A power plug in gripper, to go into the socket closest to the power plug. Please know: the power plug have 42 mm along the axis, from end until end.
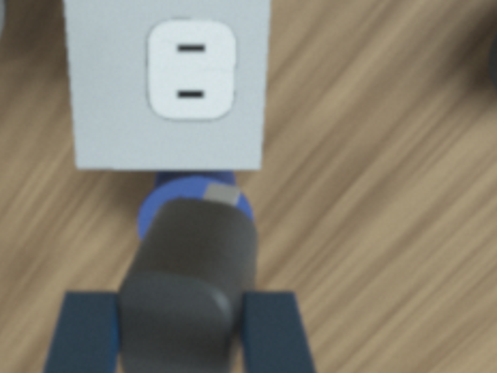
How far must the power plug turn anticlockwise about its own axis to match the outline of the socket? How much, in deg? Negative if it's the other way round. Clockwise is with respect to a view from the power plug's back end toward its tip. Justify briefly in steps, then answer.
Across its tip, its midline runs from (209, 211) to (239, 215)
Matched to the socket, that would run from (209, 211) to (239, 215)
So it's rolled about 0°
So: 0
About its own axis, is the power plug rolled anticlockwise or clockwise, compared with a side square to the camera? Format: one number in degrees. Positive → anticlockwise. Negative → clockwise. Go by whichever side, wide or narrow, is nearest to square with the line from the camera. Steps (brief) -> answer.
Across its tip, its midline runs from (209, 211) to (239, 215)
Square to the camera, that would run from (209, 207) to (238, 219)
So it's rolled about 16° anticlockwise
So: 16
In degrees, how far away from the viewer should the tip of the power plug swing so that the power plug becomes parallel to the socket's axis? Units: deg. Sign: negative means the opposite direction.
-1
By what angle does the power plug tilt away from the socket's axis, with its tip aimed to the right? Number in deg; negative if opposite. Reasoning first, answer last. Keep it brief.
Tip at (224, 213)
30 mm back along its center line: (188, 302)
If it were straight, that would be at (229, 307)
The difference has a component of 40.5 px to the left
At about 5.47 px/mm, that's 40.5 / 5.47 = 7.4 mm
Its back end leans asin(7.4 / 30) = 14° that way, so its tip points to the right
So: 14
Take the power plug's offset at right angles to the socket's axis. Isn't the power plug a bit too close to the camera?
Yes
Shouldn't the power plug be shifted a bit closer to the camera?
No
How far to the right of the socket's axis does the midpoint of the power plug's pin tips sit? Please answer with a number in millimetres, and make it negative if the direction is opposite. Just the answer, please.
6.4
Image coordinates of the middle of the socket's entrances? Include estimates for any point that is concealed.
(191, 71)
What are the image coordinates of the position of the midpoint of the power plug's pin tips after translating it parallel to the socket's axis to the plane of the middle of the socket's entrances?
(216, 66)
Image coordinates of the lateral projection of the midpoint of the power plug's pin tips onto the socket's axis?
(193, 218)
